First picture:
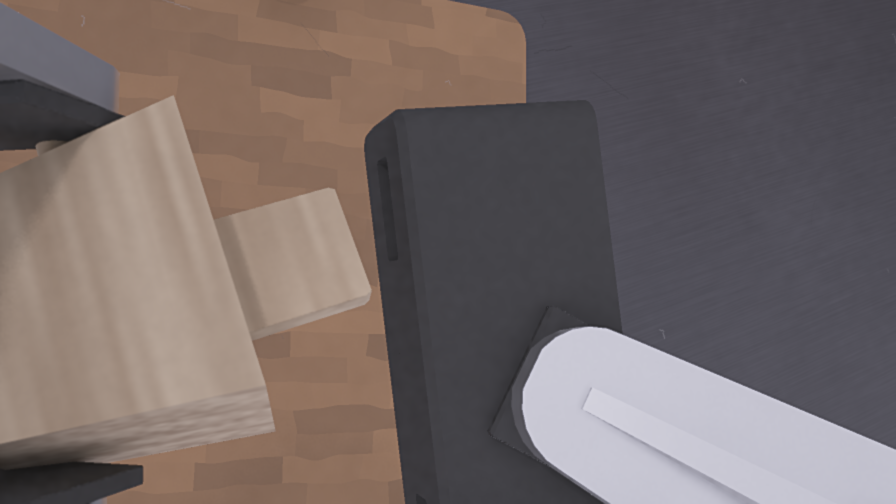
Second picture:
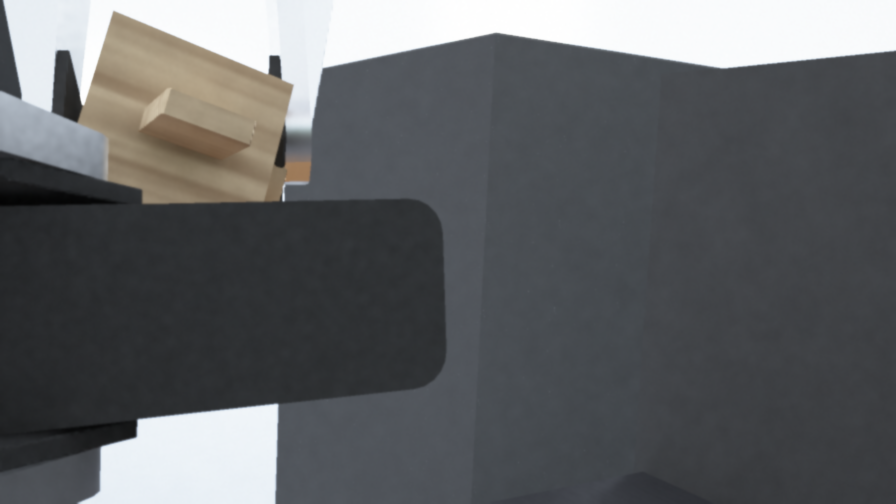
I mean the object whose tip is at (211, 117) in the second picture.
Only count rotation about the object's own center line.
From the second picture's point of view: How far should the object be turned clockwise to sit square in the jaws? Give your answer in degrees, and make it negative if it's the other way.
-17
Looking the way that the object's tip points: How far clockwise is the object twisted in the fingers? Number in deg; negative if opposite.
-17
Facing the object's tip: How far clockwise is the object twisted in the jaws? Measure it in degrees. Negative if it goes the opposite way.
17
